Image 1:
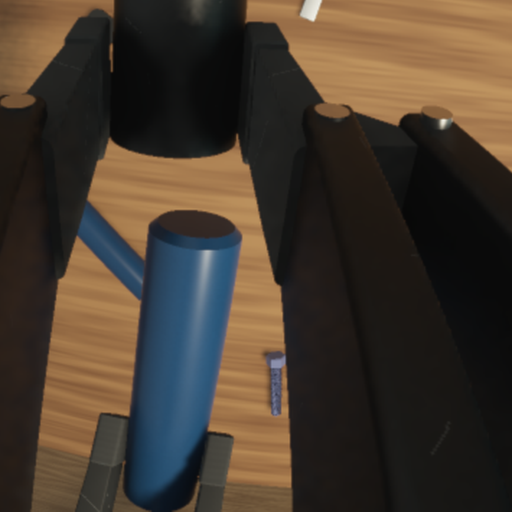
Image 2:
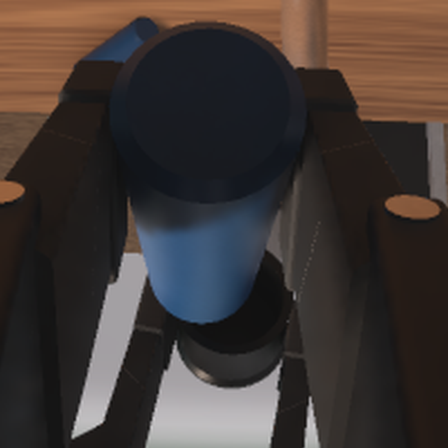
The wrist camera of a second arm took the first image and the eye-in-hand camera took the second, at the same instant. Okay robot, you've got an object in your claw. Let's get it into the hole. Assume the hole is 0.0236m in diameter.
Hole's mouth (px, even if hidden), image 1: (172, 136)
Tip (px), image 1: (196, 223)
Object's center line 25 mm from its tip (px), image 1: (184, 315)
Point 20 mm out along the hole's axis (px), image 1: (168, 217)
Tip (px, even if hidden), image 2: (201, 273)
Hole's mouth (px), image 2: (233, 296)
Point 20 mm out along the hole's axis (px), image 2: (234, 269)
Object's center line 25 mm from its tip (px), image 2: (203, 245)
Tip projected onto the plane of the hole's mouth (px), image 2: (203, 299)
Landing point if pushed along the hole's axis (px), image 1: (202, 141)
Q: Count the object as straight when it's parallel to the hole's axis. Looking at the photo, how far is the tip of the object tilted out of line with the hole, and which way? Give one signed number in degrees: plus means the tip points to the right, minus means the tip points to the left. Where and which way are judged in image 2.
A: -2°
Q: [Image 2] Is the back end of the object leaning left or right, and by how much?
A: Right, 2°
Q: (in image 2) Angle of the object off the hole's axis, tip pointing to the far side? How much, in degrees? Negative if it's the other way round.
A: 6
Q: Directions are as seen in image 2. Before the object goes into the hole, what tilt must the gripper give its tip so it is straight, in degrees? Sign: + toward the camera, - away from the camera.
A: +6°
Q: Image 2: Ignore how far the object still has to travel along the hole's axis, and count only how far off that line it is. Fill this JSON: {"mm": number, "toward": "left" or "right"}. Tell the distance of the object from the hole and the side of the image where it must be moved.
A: {"mm": 6.8, "toward": "right"}
